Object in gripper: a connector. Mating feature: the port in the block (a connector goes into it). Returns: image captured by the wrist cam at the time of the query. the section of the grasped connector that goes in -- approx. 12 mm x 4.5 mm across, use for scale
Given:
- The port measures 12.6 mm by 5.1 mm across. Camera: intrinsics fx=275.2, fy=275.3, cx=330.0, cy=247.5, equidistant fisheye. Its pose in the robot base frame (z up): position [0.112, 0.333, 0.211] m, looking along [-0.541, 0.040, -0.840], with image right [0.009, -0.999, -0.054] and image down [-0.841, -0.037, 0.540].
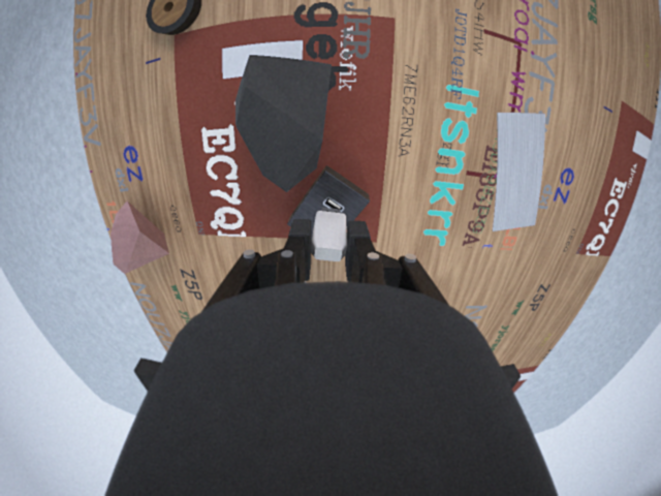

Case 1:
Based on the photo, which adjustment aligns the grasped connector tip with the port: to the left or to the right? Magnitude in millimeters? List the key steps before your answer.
Tip at [331, 211], port at [333, 205]
Gap along the axis ≈ 11.2 mm
Pushed straight in, it lands at [331, 204]
Its miss has a component of 1.9 px to the left
Scale that way ≈ 1.45 px/mm
Offset = 1.9 / 1.45 = 1.3 mm
Answer: right, 1.3 mm

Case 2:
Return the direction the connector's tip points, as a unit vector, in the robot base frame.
[-0.03, 0.02, -1.00]

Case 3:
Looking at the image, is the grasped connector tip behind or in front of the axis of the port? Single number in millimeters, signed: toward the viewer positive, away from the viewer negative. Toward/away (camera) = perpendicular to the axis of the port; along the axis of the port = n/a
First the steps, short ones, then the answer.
Tip at [331, 211], port at [333, 205]
Gap along the axis ≈ 11.2 mm
Pushed straight in, it lands at [331, 204]
Its miss has a component of 1.0 px toward the viewer
Scale that way ≈ 1.32 px/mm
Offset = 1.0 / 1.32 = 0.8 mm
Answer: 0.8

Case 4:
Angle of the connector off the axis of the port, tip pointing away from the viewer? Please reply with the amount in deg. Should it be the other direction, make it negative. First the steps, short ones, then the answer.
Tip at [331, 211]
50 mm back along its center line: [328, 251]
If it were straight, that would be at [325, 253]
The difference has a component of 2.8 px toward the viewer
At about 1.67 px/mm, that's 2.8 / 1.67 = 1.7 mm
Its back end leans asin(1.7 / 50) = 2° that way, so its tip points away from the viewer
Answer: 2

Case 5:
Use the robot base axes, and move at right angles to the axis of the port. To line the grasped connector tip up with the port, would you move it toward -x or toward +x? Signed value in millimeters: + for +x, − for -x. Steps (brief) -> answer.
Move to the right ≈ 1.3 mm, along [-0.09, -1.00, 0.00]
Move away from the viewer ≈ 0.8 mm, along [-1.00, 0.09, 0.00]
x: 1.3 × -0.09 + 0.8 × -1.0 = -0.9 mm
Answer: -0.9

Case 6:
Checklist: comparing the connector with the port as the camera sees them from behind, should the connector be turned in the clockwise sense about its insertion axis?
Yes

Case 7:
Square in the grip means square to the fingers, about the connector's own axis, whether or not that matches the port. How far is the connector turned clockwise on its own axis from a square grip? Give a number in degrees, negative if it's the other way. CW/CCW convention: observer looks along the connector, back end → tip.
5

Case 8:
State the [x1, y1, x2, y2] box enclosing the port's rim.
[324, 197, 343, 213]

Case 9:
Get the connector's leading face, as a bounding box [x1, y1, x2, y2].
[321, 207, 340, 215]

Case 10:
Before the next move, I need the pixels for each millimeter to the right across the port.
1.4

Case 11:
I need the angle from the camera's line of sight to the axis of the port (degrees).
24°

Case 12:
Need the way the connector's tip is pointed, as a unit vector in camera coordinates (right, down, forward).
[0.03, -0.51, 0.86]

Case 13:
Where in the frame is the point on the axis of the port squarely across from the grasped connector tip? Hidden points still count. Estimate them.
[332, 212]
